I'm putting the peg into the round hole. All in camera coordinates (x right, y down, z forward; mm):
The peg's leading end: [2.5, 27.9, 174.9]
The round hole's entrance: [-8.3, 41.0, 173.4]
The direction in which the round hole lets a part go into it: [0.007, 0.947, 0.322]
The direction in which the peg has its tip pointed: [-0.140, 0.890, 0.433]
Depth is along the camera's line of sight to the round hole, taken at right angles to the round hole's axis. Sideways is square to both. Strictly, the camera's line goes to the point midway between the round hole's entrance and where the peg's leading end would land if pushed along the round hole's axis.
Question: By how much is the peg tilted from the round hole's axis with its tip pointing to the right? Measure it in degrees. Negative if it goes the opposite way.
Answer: -8

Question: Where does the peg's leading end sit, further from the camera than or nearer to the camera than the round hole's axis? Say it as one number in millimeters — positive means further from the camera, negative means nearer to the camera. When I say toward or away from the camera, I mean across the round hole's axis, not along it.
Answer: 5

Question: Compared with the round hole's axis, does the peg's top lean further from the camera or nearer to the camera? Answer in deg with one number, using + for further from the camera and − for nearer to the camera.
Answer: -7

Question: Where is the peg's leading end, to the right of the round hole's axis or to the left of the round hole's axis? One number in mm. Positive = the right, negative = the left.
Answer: 11
